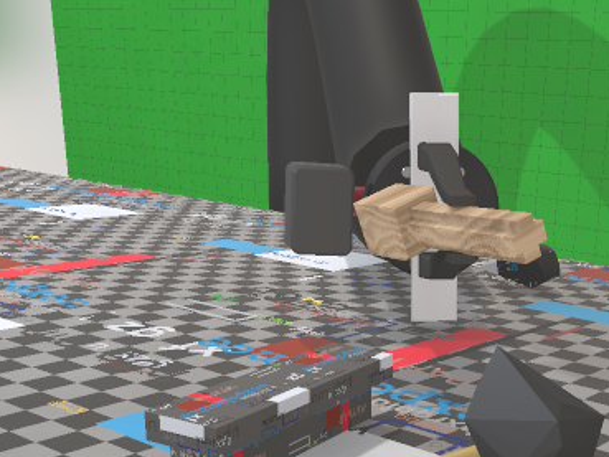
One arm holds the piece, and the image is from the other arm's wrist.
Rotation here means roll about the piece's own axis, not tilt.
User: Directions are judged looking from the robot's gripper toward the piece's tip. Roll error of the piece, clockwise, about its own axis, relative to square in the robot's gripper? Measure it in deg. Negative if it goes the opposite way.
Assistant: 20
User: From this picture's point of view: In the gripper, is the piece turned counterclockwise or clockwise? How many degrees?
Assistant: Counterclockwise, 20°
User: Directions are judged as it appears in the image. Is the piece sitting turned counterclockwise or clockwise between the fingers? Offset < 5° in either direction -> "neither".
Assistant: Counterclockwise
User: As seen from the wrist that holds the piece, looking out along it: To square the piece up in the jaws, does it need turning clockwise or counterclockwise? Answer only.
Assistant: Counterclockwise
